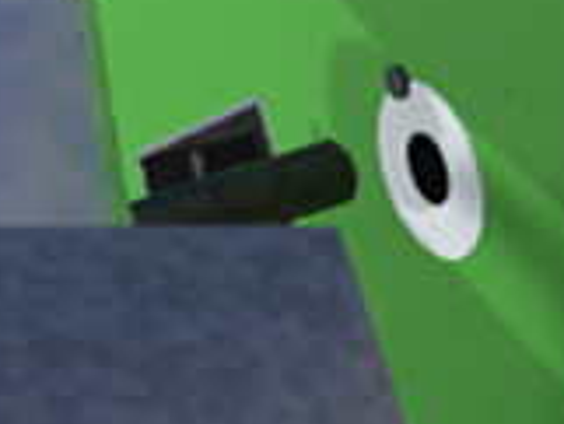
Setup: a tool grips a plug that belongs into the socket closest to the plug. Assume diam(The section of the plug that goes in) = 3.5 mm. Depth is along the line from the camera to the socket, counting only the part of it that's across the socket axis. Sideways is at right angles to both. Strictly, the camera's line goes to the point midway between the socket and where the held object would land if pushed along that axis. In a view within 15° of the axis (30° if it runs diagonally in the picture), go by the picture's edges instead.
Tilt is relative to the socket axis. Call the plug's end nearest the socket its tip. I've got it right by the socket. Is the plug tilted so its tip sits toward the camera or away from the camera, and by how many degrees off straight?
Tip toward the camera, 3°
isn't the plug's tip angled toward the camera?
yes
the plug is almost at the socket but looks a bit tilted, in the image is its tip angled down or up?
its tip is angled up.
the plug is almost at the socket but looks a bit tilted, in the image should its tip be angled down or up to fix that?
its tip should be angled down.
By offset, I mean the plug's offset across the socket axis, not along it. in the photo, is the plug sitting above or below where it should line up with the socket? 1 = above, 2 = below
1
